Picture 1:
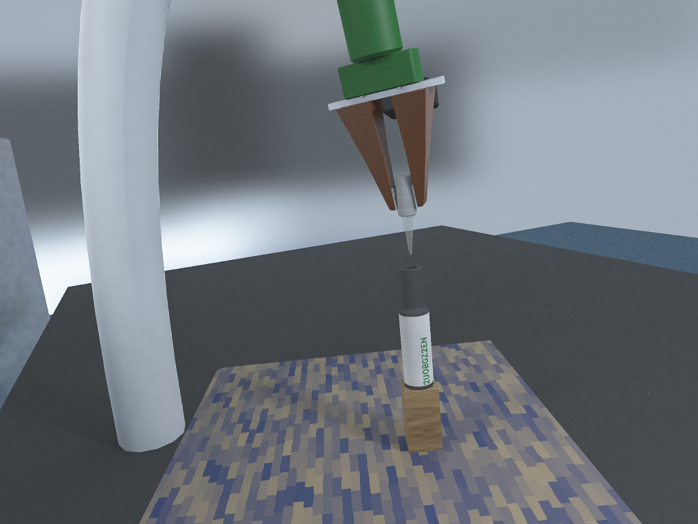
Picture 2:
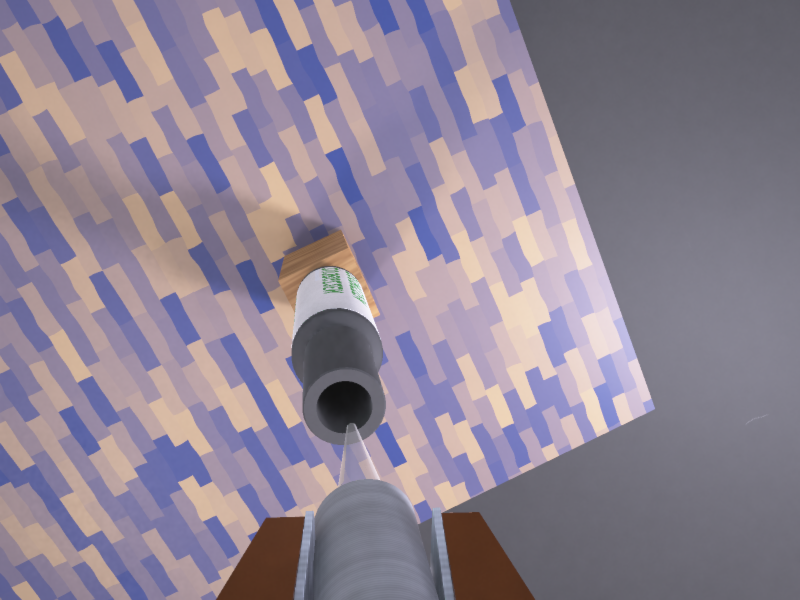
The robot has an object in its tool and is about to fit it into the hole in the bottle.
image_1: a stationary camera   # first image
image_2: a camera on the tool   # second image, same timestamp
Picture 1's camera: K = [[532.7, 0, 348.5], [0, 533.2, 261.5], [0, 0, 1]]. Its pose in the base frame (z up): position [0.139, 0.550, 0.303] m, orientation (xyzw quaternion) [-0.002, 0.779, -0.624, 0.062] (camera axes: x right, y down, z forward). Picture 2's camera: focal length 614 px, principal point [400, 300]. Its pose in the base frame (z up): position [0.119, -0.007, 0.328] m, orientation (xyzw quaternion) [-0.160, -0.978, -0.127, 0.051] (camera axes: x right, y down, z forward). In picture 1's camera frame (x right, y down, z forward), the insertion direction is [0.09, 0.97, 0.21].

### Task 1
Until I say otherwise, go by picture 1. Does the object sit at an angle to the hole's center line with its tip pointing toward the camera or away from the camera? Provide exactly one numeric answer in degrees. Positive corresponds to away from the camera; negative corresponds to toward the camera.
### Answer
0
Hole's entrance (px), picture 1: [410, 267]
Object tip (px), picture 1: [410, 254]
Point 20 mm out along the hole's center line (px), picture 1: [409, 247]
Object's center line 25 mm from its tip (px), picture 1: [408, 228]
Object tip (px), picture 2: [351, 427]
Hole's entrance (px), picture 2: [344, 407]
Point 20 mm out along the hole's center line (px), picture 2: [349, 443]
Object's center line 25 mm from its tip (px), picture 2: [359, 484]
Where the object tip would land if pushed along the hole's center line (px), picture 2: [348, 405]
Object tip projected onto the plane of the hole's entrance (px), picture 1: [411, 267]

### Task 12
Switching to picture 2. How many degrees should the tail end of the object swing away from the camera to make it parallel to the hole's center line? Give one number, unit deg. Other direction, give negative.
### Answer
0

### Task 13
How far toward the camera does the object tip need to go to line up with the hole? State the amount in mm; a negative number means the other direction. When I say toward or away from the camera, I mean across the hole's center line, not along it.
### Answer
-0.4

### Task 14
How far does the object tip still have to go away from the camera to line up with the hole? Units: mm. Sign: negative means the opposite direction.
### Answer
0.4
